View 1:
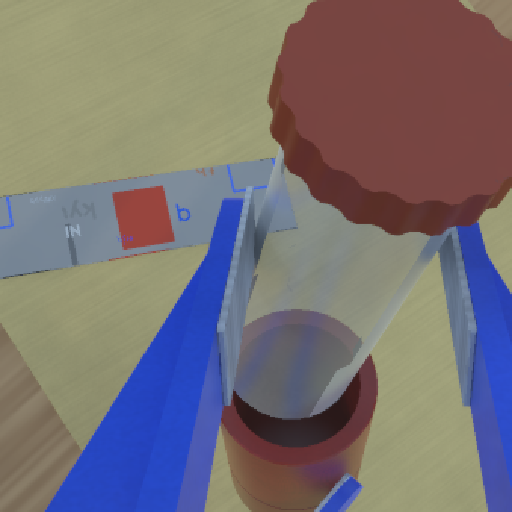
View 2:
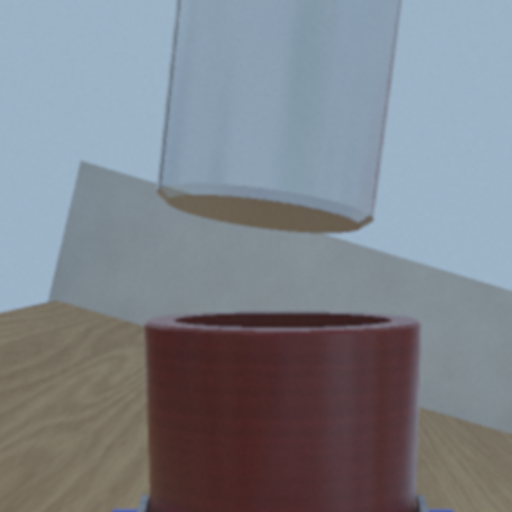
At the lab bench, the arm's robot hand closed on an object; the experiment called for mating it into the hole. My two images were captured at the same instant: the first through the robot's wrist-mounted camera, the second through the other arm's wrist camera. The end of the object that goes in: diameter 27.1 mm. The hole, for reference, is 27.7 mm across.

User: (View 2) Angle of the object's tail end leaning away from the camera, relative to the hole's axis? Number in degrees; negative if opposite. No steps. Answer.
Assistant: 7

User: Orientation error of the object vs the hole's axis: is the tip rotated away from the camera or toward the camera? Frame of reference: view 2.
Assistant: toward

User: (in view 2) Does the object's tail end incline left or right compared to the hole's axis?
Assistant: right

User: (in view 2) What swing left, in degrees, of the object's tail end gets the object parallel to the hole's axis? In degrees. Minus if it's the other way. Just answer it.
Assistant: 7

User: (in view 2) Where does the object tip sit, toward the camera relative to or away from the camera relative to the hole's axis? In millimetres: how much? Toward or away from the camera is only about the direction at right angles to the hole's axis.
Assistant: 0 mm

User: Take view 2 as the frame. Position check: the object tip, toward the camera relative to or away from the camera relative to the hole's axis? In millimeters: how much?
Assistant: 0 mm

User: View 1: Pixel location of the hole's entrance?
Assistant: (296, 383)

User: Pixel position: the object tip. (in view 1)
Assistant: (287, 355)

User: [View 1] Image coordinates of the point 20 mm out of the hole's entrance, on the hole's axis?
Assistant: (296, 348)

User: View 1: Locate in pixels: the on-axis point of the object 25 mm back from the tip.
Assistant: (311, 304)

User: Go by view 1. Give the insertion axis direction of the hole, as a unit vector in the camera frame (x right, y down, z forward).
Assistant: [-0.05, 0.48, 0.88]

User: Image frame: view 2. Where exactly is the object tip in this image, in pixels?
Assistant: (264, 215)

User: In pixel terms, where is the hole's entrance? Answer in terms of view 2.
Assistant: (282, 319)

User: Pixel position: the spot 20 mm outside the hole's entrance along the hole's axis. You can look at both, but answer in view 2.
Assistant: (282, 153)

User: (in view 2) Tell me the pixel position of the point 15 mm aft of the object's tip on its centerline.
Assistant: (279, 89)

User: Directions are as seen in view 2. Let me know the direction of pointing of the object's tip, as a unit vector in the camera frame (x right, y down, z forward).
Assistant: [-0.12, 0.98, 0.13]

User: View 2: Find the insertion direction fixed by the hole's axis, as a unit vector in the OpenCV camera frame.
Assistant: [0.00, 0.97, 0.26]

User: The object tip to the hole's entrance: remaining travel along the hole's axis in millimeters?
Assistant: 13 mm

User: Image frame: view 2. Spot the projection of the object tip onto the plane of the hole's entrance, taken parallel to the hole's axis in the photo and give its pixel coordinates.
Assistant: (264, 319)

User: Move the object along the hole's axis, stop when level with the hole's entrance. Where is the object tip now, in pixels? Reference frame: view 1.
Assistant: (287, 377)
